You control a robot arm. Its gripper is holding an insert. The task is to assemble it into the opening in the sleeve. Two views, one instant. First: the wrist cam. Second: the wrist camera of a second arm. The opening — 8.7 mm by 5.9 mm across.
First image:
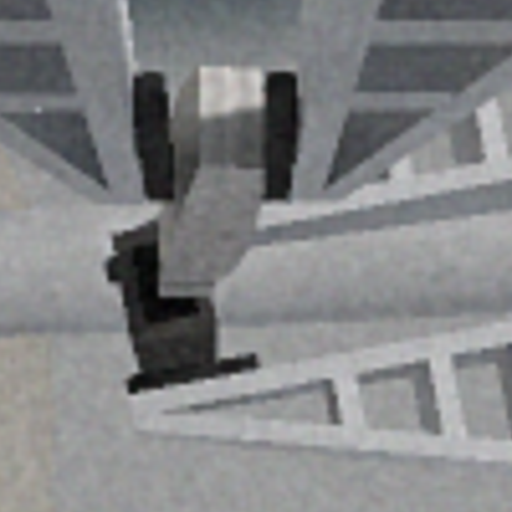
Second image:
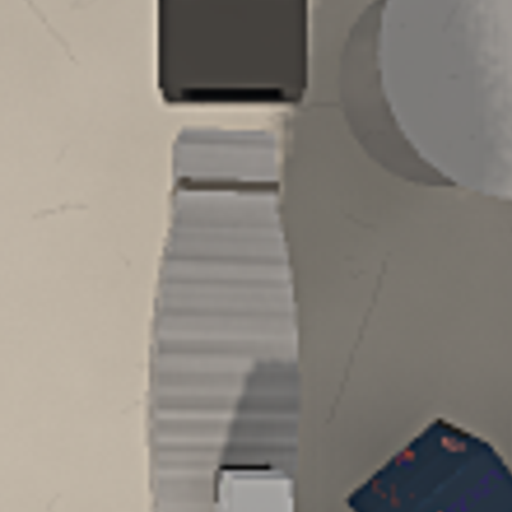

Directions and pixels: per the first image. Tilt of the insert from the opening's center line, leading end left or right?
Left
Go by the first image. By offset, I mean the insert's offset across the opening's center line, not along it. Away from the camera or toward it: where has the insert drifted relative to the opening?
Away from it
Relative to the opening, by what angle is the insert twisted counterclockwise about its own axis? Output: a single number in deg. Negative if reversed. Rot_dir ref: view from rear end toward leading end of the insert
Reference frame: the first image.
-10
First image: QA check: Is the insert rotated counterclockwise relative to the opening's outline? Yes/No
No
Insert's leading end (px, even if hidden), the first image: [183, 260]
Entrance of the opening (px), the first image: [164, 280]
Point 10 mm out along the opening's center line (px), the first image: [160, 255]
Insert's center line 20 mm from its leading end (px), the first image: [205, 194]
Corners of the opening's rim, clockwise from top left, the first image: [130, 247], [183, 238], [197, 314], [145, 323]
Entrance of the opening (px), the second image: [232, 95]
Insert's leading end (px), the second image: [223, 137]
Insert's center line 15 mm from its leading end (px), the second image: [222, 311]
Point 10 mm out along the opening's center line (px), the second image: [232, 207]
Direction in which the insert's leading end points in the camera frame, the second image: [0.01, -0.98, 0.21]
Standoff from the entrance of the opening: 4.1 mm
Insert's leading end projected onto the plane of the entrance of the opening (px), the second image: [223, 90]
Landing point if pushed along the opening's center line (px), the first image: [184, 270]
